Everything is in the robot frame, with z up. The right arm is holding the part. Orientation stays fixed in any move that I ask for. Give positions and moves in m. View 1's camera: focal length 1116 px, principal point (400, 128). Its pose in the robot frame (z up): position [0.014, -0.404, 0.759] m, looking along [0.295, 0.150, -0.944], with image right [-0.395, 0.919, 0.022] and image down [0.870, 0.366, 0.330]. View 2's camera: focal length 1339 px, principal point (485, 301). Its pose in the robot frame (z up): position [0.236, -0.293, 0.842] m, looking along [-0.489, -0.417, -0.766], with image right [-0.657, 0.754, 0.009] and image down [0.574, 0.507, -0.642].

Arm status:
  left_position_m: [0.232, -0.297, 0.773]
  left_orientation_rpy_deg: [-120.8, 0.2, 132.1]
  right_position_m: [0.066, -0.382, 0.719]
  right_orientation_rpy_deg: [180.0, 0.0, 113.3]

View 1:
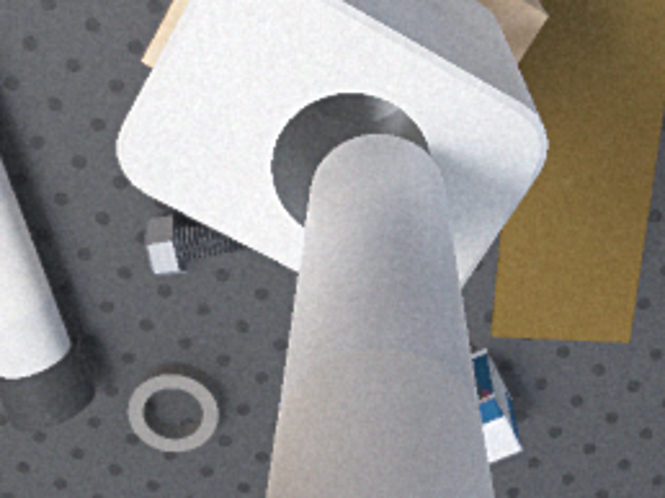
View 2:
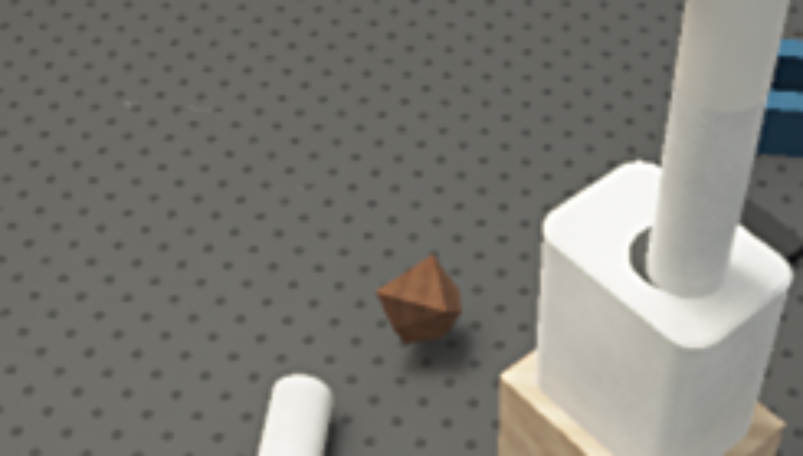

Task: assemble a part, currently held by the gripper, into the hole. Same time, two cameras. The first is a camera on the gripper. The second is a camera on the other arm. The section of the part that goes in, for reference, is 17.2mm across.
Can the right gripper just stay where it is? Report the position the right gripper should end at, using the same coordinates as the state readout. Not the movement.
[0.066, -0.382, 0.719]
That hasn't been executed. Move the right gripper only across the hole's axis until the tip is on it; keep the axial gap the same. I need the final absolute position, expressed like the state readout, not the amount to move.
[0.064, -0.386, 0.719]
